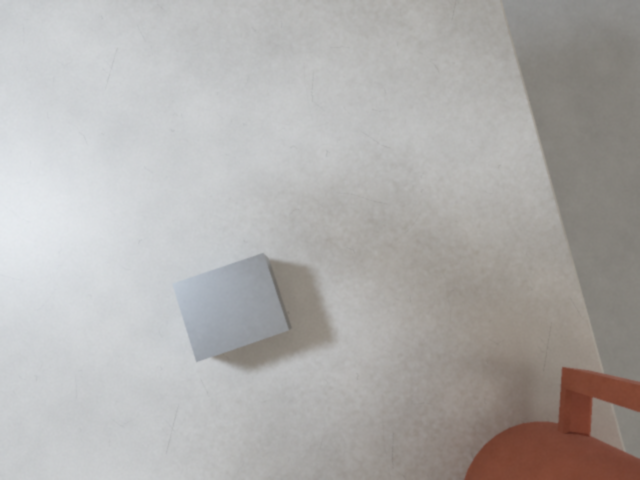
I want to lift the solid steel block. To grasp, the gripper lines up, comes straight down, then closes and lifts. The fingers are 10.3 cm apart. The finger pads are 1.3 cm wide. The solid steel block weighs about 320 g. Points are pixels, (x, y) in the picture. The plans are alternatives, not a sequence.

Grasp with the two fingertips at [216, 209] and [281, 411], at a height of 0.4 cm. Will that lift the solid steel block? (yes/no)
yes

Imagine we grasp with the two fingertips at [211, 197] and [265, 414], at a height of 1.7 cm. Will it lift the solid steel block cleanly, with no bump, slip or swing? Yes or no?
Yes

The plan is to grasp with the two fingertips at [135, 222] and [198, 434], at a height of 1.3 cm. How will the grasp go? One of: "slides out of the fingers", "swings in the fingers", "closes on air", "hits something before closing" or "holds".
closes on air

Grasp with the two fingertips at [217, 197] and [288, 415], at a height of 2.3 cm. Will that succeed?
Yes.

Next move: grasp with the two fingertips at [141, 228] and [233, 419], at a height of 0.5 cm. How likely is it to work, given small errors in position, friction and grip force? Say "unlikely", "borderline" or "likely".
unlikely

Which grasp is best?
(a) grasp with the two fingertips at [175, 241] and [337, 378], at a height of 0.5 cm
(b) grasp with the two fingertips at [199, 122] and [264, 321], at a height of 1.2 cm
(a)
